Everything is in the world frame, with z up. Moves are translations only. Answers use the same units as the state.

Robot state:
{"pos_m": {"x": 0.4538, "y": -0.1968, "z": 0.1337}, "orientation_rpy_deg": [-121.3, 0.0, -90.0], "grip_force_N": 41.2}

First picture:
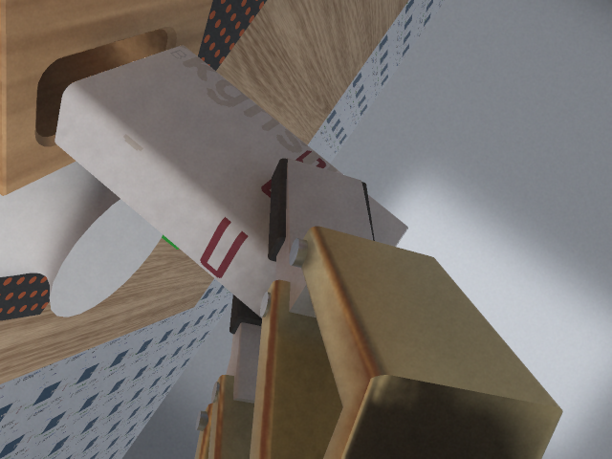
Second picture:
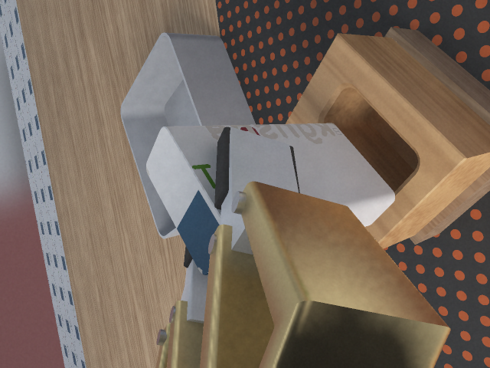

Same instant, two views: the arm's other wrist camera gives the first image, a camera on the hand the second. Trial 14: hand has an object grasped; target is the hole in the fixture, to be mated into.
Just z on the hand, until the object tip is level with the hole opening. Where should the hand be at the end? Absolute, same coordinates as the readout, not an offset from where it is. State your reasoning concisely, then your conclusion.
Now at {"x": 0.4538, "y": -0.1968, "z": 0.1337}
Move by {"x": 0.0000, "y": 0.0000, "z": -0.0116}
x: 0.4538 + 0.0000 = 0.4538
y: -0.1968 + 0.0000 = -0.1968
z: 0.1337 - 0.0116 = 0.1221
=> {"x": 0.4538, "y": -0.1968, "z": 0.1221}

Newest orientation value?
[-121.3, 0.0, -90.0]

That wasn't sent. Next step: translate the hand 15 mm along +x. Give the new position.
{"x": 0.4688, "y": -0.1968, "z": 0.1337}
